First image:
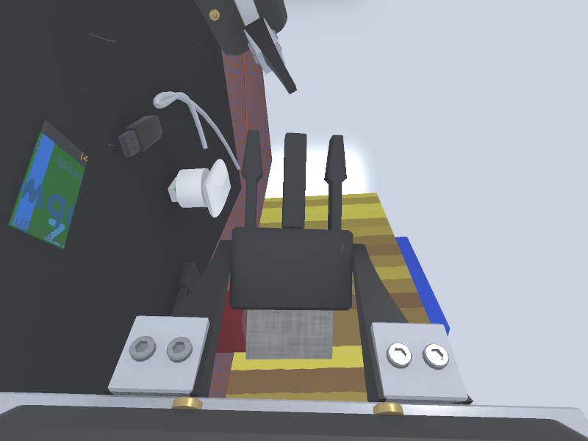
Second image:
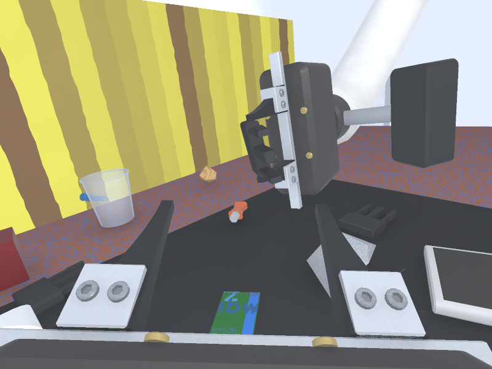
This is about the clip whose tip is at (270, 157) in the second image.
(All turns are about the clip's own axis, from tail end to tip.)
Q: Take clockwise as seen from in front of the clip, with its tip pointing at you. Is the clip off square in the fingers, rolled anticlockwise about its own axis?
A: Yes

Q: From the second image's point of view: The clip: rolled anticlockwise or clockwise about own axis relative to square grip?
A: Anticlockwise
